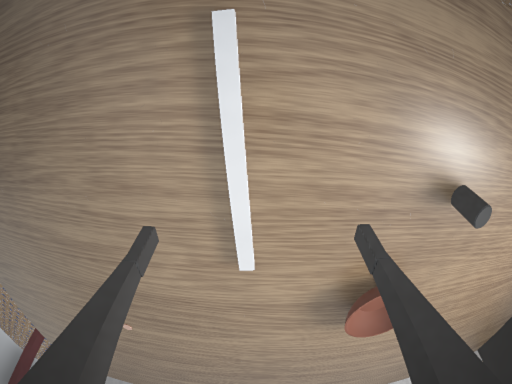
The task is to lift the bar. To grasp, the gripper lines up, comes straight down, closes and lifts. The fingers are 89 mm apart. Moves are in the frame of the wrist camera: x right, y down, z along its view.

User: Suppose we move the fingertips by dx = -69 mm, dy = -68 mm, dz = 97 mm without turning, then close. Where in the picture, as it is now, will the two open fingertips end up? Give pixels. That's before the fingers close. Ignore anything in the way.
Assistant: (130, 137) and (226, 132)

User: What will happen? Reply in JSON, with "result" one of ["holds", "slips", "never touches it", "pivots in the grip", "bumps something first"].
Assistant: {"result": "bumps something first"}

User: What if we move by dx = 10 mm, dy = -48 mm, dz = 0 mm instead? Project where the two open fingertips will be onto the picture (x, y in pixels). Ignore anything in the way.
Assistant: (179, 126) and (373, 128)

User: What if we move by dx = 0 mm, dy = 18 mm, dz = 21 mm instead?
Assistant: (174, 260) and (338, 258)

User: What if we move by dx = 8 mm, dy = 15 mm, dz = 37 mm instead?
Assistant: (195, 248) and (342, 246)

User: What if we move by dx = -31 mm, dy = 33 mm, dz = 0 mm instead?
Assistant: (108, 292) and (284, 303)
